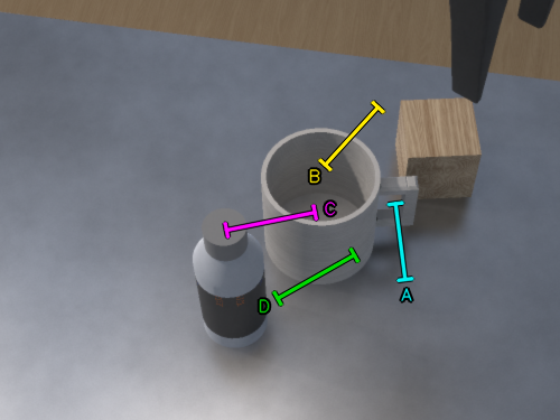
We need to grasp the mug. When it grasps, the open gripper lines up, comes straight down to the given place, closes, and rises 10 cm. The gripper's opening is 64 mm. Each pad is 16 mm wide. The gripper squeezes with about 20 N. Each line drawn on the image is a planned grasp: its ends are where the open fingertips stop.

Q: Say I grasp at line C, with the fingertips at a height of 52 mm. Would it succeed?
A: Yes.
